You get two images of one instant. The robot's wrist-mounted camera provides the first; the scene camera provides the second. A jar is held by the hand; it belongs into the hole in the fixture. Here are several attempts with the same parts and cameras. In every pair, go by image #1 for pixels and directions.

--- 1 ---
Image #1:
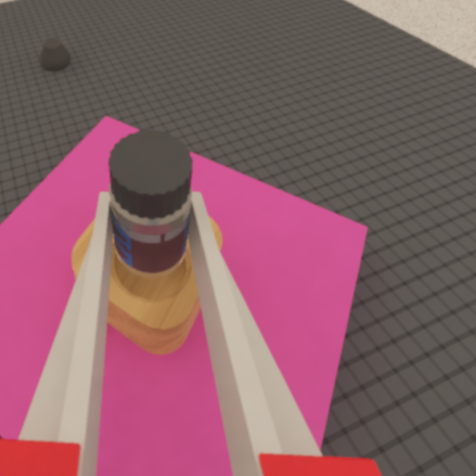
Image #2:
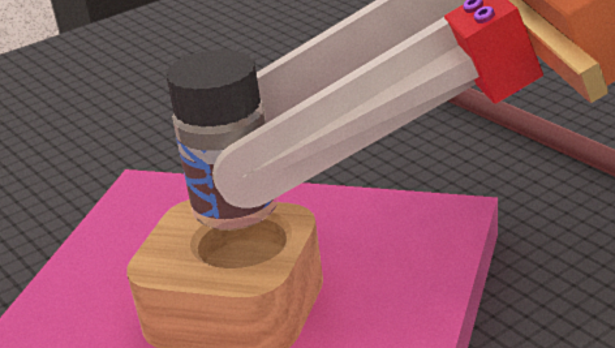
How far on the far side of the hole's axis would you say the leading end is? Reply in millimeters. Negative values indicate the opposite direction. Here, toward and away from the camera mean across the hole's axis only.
0.0

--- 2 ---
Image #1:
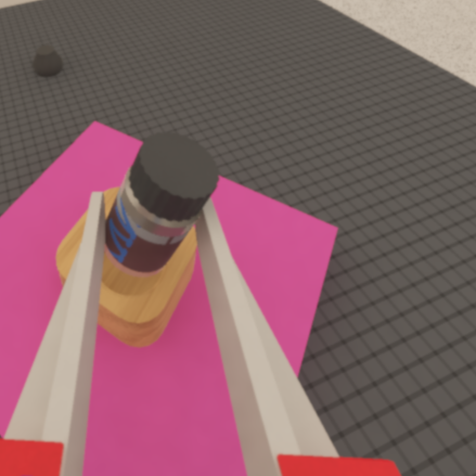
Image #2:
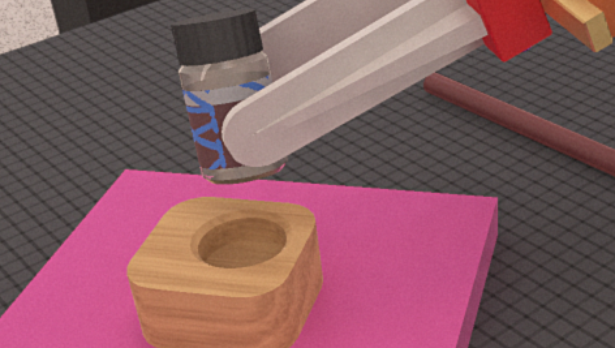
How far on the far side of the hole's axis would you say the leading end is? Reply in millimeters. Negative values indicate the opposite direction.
-5.5
